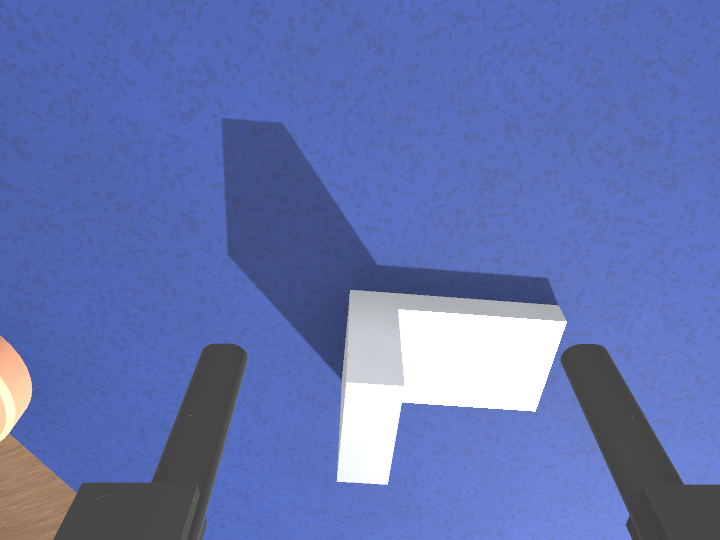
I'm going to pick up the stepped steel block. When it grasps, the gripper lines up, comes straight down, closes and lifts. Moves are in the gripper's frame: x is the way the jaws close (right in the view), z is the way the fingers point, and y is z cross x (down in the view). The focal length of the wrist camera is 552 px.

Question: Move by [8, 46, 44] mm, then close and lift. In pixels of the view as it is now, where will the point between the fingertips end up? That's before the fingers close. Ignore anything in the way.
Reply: [412, 373]

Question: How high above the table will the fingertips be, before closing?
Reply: 62 mm

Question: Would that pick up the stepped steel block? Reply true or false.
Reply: false
